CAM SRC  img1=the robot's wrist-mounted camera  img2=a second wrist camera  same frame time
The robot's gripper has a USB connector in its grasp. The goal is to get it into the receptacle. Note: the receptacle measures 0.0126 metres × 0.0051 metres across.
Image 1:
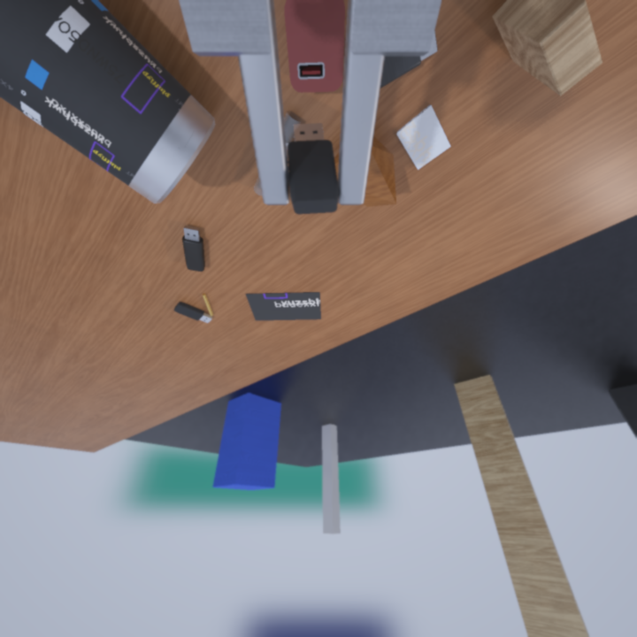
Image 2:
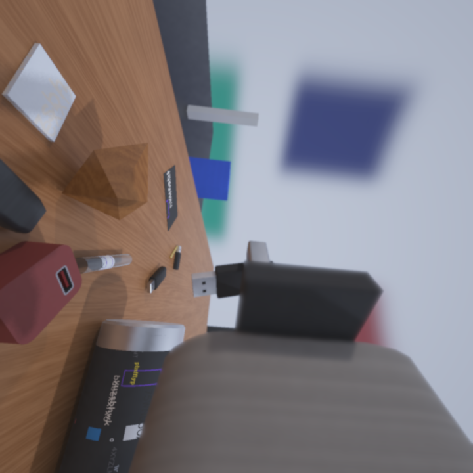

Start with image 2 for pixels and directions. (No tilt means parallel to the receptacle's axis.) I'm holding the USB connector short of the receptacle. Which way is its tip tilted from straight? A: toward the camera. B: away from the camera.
A
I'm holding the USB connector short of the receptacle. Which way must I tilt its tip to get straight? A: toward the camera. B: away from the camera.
B
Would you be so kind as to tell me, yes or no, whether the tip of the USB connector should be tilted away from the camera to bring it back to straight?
Yes
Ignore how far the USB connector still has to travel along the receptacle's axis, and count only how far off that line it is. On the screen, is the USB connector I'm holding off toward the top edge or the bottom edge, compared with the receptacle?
top
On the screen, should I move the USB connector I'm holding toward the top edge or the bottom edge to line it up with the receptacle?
bottom
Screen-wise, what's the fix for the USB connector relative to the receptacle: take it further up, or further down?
Take it further down on the screen.
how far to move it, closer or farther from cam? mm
closer, 3.8 mm
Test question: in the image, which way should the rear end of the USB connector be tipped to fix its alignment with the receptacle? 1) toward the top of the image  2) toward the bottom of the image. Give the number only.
2
